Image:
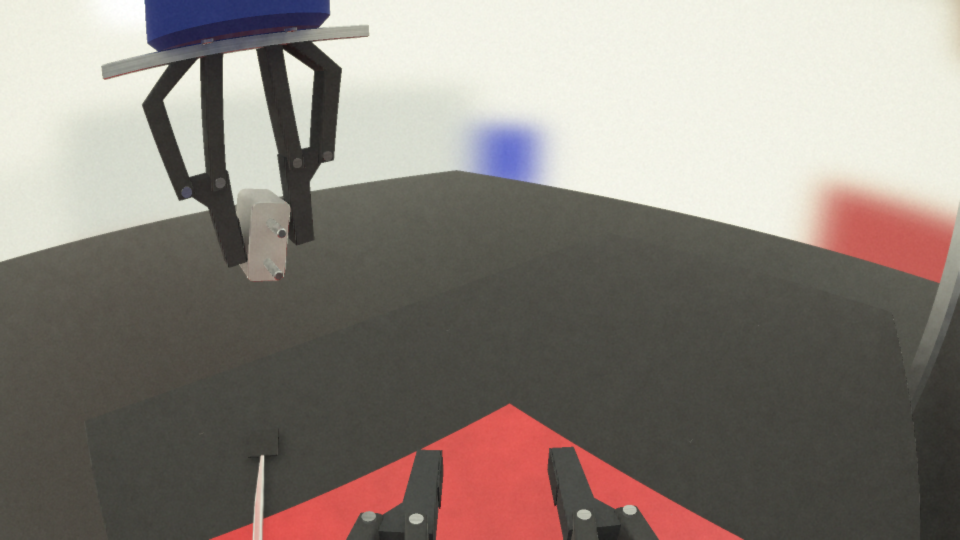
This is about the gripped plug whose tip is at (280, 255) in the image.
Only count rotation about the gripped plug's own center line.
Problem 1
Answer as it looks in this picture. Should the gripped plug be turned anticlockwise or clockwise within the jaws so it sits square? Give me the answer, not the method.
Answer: Anticlockwise
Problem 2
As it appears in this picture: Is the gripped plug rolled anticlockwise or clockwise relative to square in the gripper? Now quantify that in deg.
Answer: Clockwise, 16°
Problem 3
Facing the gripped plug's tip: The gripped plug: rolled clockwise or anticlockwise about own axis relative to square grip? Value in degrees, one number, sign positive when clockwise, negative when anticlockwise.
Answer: 16
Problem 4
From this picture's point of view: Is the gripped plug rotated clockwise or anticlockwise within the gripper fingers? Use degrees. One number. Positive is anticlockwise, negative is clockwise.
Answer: -16
